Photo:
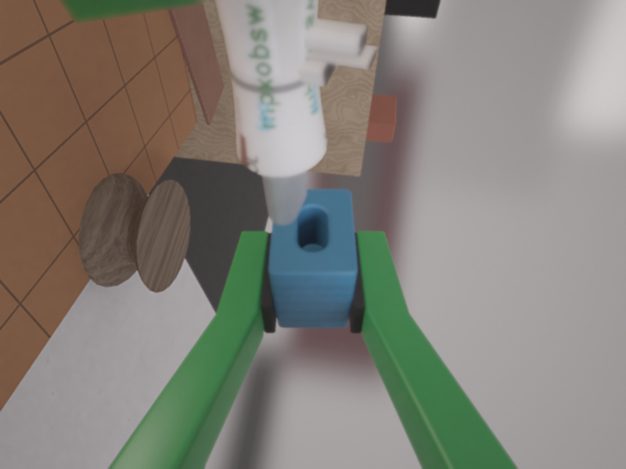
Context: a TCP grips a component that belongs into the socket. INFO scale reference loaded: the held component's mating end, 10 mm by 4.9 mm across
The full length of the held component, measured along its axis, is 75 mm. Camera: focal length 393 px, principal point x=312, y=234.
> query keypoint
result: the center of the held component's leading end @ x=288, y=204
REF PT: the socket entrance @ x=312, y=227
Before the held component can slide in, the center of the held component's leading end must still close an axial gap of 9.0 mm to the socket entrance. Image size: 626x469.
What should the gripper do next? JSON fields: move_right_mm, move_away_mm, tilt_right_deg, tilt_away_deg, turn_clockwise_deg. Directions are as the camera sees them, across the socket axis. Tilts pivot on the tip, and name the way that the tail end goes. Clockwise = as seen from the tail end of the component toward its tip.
{"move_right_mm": 4.4, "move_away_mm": 1.9, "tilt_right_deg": 1, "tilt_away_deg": 0, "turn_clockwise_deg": -18}
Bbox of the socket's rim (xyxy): [296, 205, 329, 250]
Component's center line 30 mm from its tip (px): x=270, y=32
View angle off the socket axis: 38.2°
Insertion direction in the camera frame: [0.00, 0.60, 0.80]
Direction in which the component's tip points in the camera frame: [0.02, 0.60, 0.80]
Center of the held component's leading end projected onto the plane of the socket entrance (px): x=290, y=235
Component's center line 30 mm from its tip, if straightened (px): x=275, y=32
